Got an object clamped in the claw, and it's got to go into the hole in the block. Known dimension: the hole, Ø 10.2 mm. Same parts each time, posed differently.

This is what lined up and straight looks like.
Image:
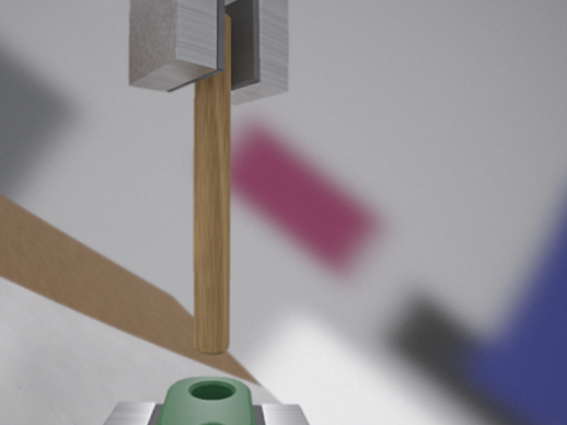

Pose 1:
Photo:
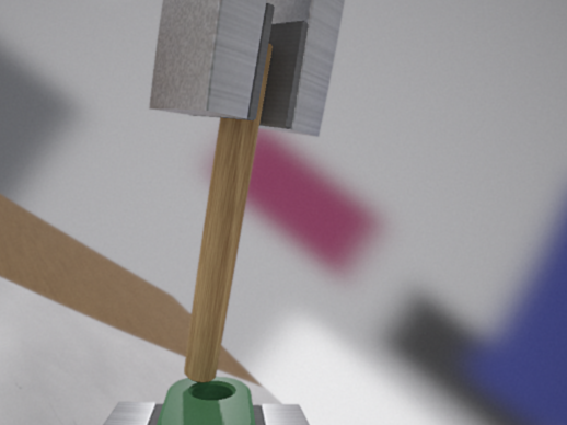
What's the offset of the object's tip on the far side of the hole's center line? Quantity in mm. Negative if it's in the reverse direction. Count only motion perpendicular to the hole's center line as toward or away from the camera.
+4
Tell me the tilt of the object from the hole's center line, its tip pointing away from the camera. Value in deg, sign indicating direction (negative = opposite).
+10
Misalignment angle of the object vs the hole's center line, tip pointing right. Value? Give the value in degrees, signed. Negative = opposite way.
-8

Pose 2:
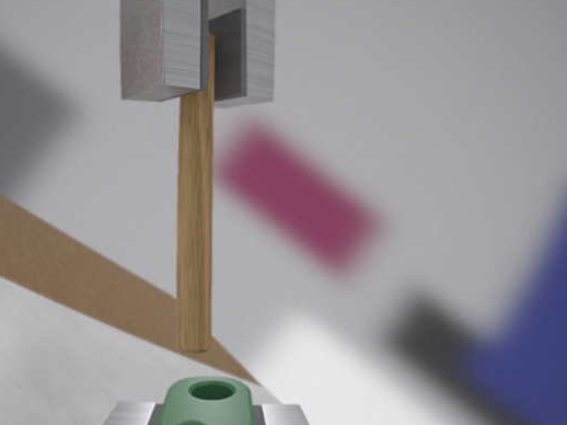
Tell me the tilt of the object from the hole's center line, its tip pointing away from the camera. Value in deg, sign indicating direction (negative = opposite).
-7
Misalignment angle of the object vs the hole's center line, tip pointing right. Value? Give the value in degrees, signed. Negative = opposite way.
-1

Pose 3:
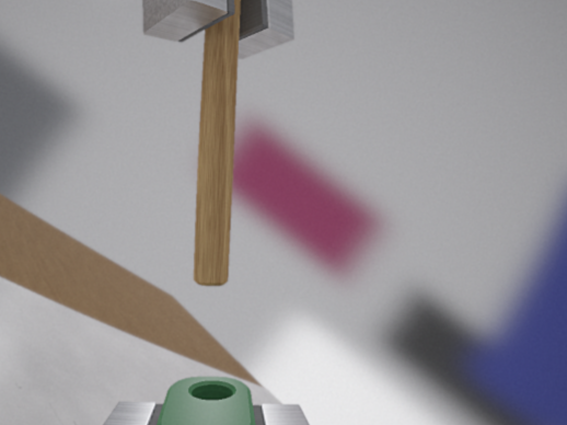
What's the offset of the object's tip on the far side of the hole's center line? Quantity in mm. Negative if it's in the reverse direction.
+4
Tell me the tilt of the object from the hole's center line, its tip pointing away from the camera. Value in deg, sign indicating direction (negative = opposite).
0
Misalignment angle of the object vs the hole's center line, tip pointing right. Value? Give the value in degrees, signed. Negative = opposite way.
-2

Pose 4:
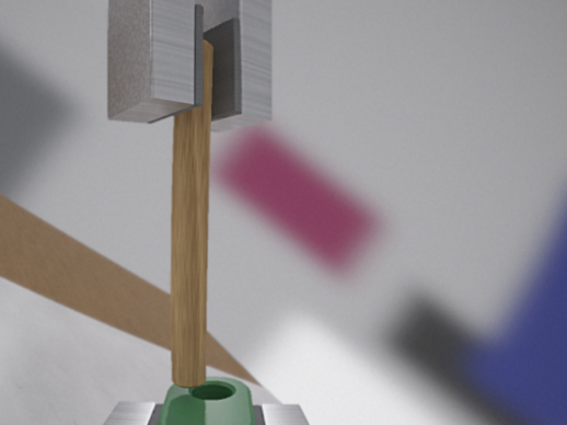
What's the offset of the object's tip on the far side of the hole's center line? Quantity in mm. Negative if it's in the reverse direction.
-1
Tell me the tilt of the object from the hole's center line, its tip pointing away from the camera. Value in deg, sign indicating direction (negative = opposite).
0
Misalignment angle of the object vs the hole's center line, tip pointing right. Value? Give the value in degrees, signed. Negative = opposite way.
-1

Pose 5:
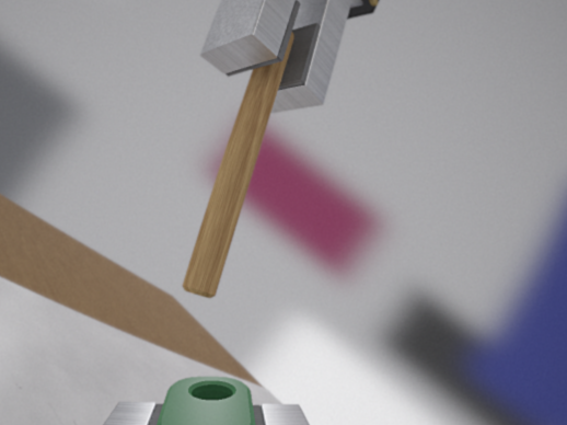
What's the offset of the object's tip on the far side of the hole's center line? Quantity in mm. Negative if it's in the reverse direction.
+3
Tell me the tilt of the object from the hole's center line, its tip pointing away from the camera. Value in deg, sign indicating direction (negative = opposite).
-14
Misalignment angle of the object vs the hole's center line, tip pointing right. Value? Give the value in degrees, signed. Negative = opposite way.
-17

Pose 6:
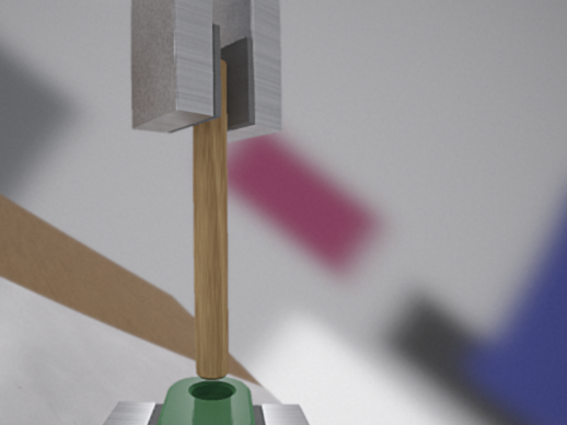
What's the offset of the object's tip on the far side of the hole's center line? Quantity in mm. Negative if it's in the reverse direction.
+4
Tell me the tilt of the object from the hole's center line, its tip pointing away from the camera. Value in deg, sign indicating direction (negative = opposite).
-4
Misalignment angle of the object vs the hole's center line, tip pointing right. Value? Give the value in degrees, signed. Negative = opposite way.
+1

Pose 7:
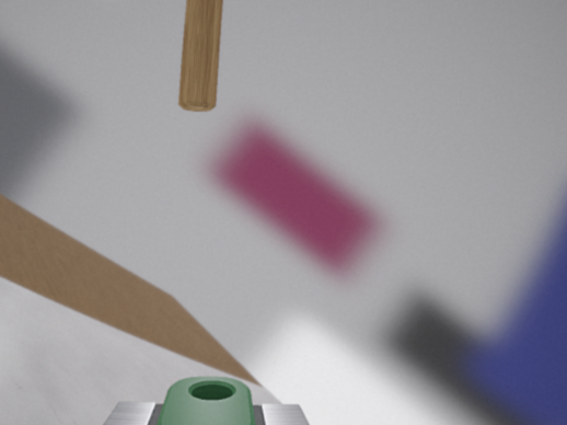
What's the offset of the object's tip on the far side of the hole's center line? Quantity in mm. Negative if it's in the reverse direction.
-3
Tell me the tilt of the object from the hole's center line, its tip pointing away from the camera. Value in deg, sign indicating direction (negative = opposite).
+4
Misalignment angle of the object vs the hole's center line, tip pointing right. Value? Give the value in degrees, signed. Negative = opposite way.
-3
